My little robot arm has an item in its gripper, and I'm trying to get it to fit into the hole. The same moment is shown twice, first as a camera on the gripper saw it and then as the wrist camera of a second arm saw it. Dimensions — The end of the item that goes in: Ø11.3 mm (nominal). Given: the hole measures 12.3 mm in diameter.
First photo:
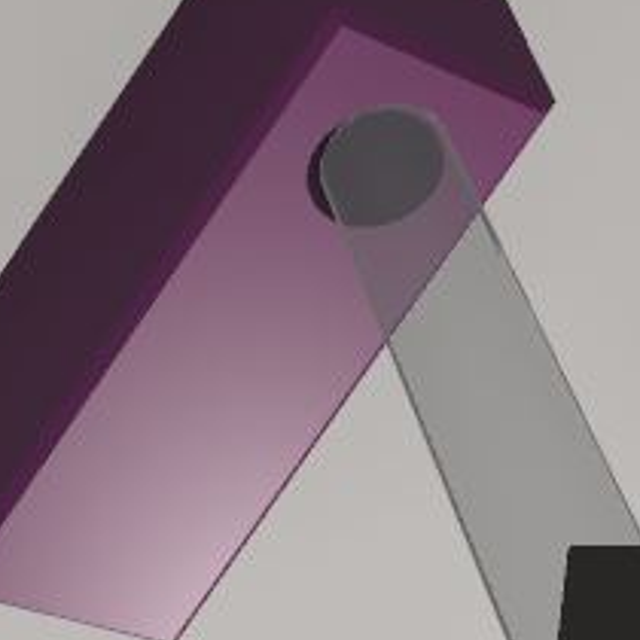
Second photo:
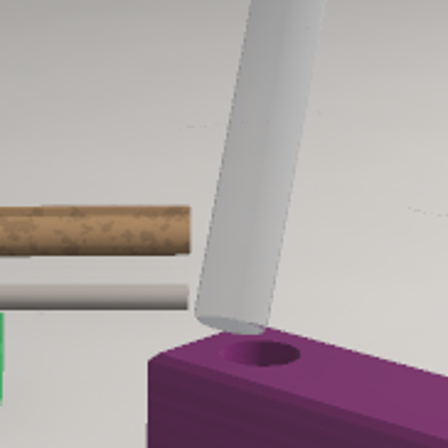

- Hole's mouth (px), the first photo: (376, 169)
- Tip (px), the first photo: (380, 149)
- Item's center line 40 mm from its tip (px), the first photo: (542, 511)
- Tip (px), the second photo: (229, 325)
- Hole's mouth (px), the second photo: (260, 353)
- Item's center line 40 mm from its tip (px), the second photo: (277, 61)
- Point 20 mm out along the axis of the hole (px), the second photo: (262, 220)
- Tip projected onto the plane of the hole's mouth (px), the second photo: (229, 351)
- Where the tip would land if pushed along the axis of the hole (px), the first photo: (372, 124)
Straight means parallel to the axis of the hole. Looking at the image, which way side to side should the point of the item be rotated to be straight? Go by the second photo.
Right
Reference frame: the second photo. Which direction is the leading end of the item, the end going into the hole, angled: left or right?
left
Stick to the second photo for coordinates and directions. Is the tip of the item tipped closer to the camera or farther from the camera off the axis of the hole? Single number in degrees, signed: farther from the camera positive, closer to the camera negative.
-5.2
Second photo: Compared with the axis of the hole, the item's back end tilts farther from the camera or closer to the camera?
Farther
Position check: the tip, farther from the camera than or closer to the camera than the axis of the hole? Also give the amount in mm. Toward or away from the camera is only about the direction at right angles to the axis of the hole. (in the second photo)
Farther, 0.3 mm
